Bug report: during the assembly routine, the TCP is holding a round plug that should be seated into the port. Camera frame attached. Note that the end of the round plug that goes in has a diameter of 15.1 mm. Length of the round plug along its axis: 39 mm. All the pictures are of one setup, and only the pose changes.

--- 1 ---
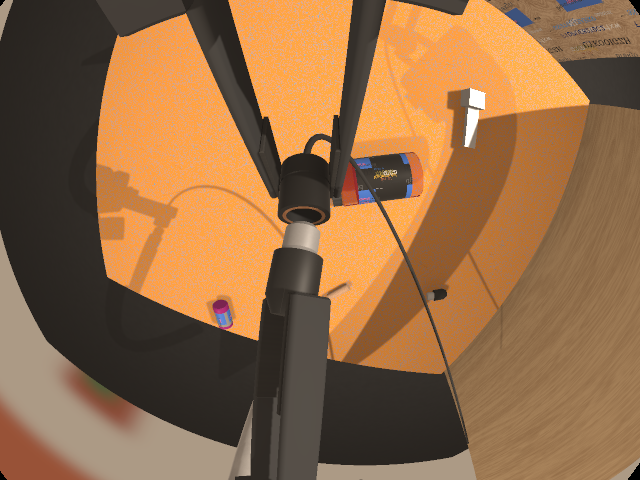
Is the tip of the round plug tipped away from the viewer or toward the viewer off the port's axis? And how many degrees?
away, 2°
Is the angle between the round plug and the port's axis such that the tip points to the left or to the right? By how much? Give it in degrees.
right, 9°
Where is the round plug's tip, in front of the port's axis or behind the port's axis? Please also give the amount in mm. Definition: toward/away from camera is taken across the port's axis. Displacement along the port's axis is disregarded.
behind, 1.9 mm
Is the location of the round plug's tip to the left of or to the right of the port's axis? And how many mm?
right, 0.1 mm
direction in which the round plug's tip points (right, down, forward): [0.15, -0.91, 0.38]
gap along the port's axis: 3.9 mm

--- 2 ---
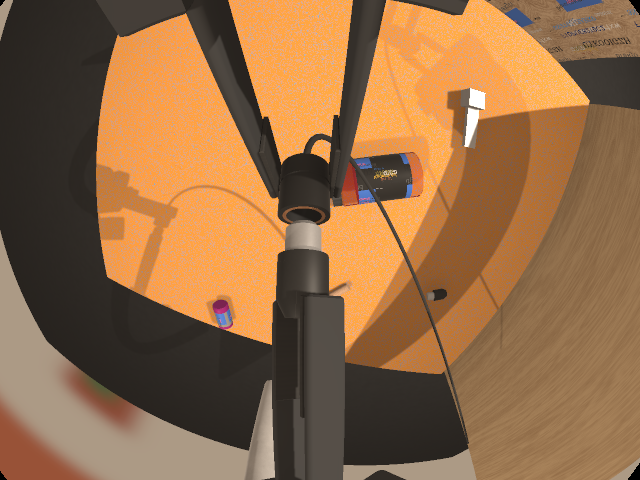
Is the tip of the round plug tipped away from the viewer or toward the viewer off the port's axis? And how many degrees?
0°
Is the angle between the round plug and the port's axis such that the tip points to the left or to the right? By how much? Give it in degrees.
0°
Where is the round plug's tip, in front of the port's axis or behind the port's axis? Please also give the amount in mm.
0.0 mm
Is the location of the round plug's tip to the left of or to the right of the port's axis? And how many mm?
0.0 mm
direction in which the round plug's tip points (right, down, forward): [0.00, -0.94, 0.34]
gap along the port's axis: 4.1 mm
